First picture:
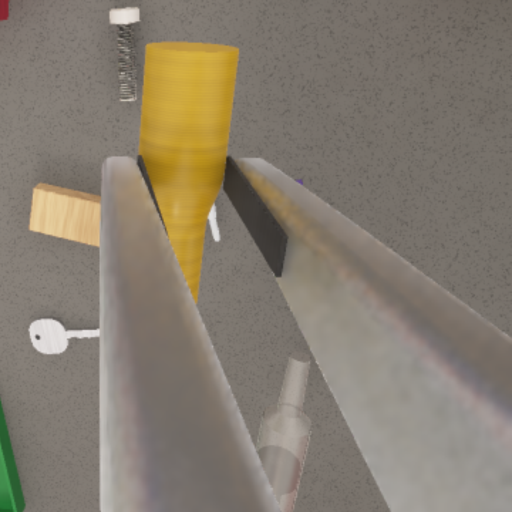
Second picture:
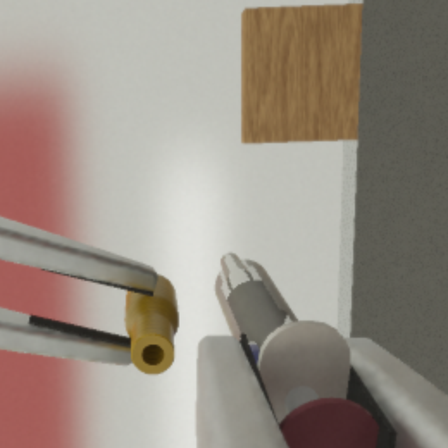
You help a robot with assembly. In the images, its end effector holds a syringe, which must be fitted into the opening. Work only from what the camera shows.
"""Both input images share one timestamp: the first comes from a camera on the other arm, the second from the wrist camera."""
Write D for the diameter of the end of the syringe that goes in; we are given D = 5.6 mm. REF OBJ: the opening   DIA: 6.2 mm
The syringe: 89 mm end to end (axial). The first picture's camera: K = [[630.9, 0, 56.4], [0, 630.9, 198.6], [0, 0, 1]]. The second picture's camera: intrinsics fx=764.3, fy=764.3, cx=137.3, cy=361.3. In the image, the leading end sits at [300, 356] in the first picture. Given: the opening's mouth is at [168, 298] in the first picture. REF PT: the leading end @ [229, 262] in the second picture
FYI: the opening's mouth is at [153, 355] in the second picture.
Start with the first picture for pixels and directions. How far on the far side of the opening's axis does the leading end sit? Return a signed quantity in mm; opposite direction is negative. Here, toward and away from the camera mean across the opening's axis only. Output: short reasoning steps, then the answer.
The first picture: leading end at [300, 356], opening at [168, 298]
The second picture: leading end at [229, 262], opening at [153, 355]
Let g be the gap along the axis, d the offset away from the first picture's camera, and s the offset to the right in the first picture
s ≈ 29.8 mm
In the first picture it looks 9.7 mm out along the axis: 0.88 g - 0.46 d + 0.06 s = 9.7
In the second picture it looks 18.5 mm across the axis (right is positive): 1.0 d - 0.02 s = 18.5
Solving: g = 19.0 mm, d = 19.1 mm
Answer: 19.1
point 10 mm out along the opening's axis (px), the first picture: [164, 339]
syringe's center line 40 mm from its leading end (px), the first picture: [273, 484]
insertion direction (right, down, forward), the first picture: [0.02, -0.94, -0.34]
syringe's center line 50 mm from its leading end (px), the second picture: [270, 340]
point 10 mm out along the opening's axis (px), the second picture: [153, 369]
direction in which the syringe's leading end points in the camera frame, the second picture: [-0.03, -0.39, 0.92]
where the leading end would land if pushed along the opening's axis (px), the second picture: [222, 243]
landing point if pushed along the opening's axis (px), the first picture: [313, 284]
